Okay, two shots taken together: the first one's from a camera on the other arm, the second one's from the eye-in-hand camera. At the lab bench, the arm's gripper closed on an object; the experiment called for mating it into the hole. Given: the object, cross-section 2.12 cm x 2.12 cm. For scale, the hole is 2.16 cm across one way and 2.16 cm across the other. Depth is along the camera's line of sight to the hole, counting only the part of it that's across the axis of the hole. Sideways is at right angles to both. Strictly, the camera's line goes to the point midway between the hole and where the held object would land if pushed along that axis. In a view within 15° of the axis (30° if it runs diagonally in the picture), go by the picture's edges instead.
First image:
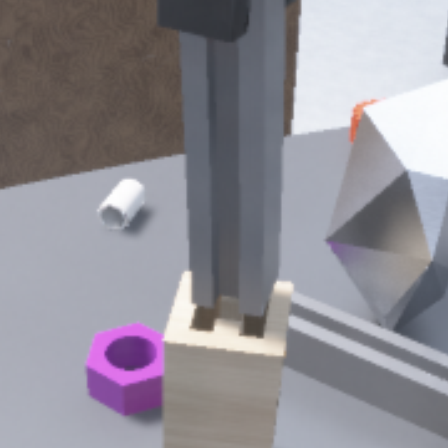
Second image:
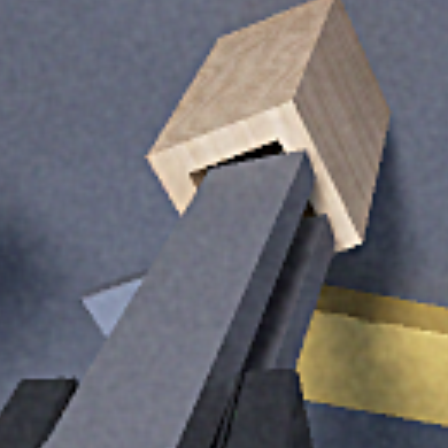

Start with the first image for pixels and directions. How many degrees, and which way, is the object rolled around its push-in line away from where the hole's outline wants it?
9° clockwise.

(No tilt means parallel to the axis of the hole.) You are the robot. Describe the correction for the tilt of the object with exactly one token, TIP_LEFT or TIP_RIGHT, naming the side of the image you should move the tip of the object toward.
TIP_LEFT

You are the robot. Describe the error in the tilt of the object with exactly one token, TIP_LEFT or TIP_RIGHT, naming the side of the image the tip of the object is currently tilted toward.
TIP_RIGHT

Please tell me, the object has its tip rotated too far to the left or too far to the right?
Too far to the right.

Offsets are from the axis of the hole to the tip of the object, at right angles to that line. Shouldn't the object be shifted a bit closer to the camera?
Yes

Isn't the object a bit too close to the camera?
No

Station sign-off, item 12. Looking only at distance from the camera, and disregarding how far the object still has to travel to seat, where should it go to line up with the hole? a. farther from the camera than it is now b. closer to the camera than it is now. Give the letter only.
b
